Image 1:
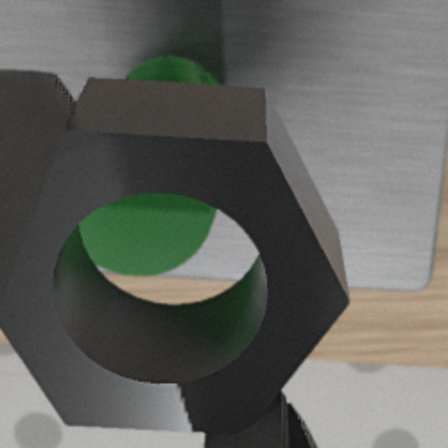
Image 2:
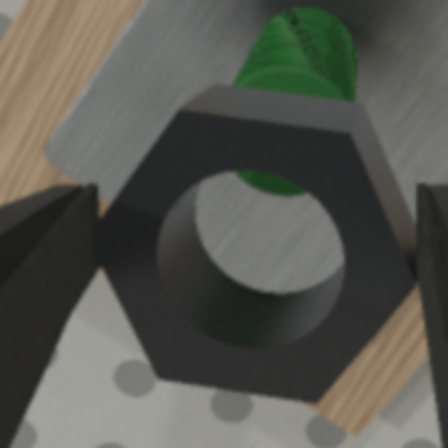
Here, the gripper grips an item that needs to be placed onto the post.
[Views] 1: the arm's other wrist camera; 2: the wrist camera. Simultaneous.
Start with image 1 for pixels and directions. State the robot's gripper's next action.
Swing the item's back end 6 deg toward the camera, pivoting on its leading end. Move the item 4.3 mm left and 4.7 mm away from the camera. Then guide it straight on.

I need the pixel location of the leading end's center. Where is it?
[172, 220]

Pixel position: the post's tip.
[137, 206]

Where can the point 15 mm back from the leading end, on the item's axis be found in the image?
[161, 282]

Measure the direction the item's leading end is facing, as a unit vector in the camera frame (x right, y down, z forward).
[0.00, -0.40, 0.92]

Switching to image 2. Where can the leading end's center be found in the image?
[276, 216]

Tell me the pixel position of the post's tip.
[286, 134]

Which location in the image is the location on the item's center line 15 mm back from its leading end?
[253, 255]

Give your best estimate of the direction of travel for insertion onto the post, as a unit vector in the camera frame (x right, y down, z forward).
[0.00, -0.30, 0.95]

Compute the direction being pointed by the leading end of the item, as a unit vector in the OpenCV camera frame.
[0.09, -0.25, 0.96]

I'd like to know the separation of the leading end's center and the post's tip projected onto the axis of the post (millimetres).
15.8 mm

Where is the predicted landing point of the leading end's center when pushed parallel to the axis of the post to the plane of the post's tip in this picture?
[284, 177]

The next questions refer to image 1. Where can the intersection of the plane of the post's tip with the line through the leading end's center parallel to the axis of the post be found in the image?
[181, 181]

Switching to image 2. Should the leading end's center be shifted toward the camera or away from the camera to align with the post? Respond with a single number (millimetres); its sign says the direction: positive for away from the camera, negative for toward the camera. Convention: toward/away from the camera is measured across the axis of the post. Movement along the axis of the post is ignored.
-6.3

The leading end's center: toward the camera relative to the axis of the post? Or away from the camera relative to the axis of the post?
Away
